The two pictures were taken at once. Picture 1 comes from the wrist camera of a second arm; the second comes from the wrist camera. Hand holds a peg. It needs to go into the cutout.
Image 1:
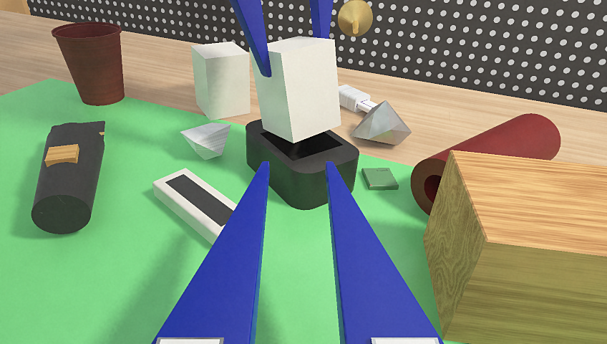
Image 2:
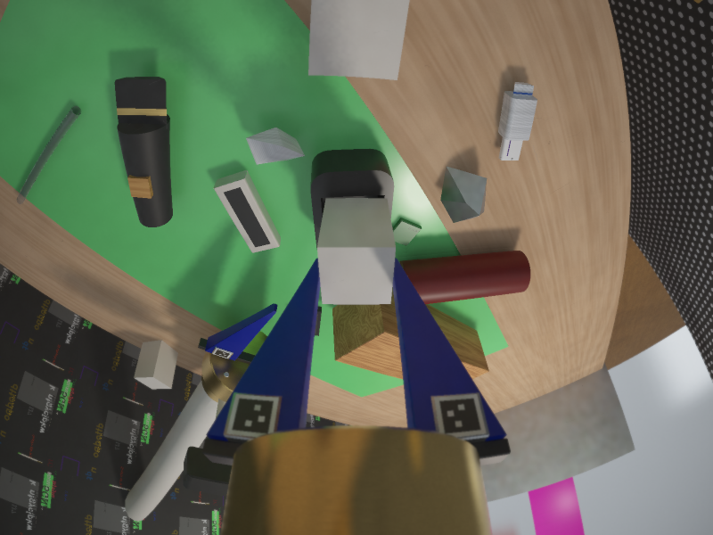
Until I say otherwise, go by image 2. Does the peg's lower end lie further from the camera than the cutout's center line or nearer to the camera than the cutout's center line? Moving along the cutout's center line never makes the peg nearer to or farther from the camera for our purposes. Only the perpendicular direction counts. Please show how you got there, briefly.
Image 2: leading end at [356, 224], cutout at [352, 220]
Image 1: leading end at [301, 126], cutout at [301, 139]
Let g be the gap along the axis, d the offset away from image 2's camera, and s the offset to the right in image 2
s ≈ 1.9 mm
In image 2 it looks 2.5 mm out along the axis: 0.65 g + 0.76 d - 0.01 s = 2.5
In image 1 it looks 7.6 mm out along the axis: 0.87 g - 0.36 d + 0.32 s = 7.6
Solving: g = 6.9 mm, d = -2.6 mm
Final answer: Nearer
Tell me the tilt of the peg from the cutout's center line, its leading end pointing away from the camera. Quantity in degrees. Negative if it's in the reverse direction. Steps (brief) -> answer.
Leading end at [356, 224]
50 mm back along its center line: [356, 276]
If it were straight, that would be at [364, 289]
The difference has a component of 12.2 px nearer to the camera
At about 1.25 px/mm, that's 12.2 / 1.25 = 9.8 mm
Its rear end leans asin(9.8 / 50) = 11° that way, so its leading end points further from the camera
Final answer: 11
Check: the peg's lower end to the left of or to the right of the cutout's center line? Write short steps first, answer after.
Leading end at [356, 224], cutout at [352, 220]
Gap along the axis ≈ 6.9 mm
Pushed straight in, it lands at [355, 217]
Its miss has a component of 3.0 px to the right
Scale that way ≈ 1.59 px/mm
Offset = 3.0 / 1.59 = 1.9 mm
Final answer: Right
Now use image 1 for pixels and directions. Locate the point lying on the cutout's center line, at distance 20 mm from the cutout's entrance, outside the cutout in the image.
[302, 110]
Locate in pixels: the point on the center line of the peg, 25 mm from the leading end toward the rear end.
[296, 88]
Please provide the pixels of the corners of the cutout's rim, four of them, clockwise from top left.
[259, 133], [307, 120], [343, 144], [292, 161]
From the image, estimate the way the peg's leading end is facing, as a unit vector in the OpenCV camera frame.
[0.12, 0.88, 0.46]
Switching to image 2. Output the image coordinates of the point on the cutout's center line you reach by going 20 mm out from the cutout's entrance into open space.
[355, 242]
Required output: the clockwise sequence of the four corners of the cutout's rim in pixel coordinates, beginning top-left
[320, 198], [384, 195], [381, 240], [324, 243]
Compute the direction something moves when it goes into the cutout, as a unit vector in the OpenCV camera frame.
[-0.08, -0.75, 0.66]
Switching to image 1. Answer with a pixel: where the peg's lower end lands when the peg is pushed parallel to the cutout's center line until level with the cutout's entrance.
[300, 136]
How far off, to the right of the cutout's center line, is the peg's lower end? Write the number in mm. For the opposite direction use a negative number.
-0.3
